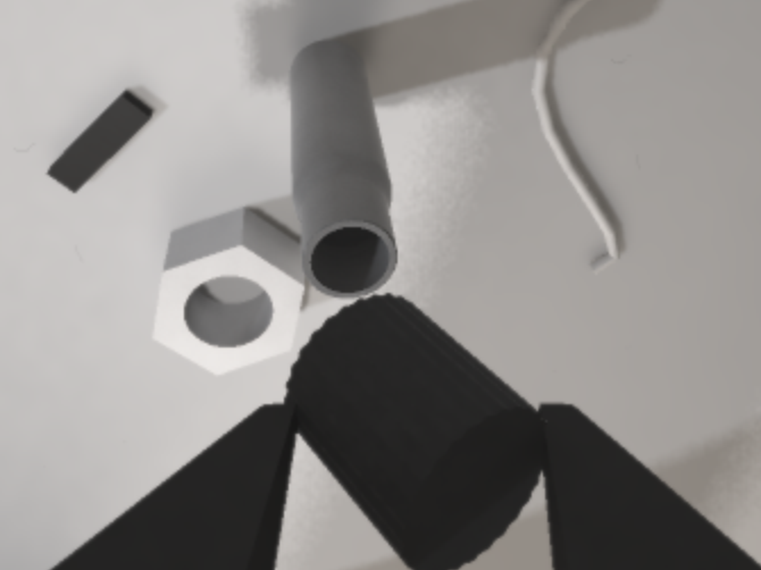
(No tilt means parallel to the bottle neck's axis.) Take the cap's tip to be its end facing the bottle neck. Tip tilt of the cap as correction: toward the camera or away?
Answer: As correction, the tip should be tilted 3.5° away from the camera.
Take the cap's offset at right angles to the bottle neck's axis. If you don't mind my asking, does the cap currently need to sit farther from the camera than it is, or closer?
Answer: farther
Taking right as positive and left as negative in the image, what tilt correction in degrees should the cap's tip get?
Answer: 28.8°
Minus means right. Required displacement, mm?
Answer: -1 mm
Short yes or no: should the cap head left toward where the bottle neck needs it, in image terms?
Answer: No
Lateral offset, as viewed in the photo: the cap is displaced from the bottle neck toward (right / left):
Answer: Left
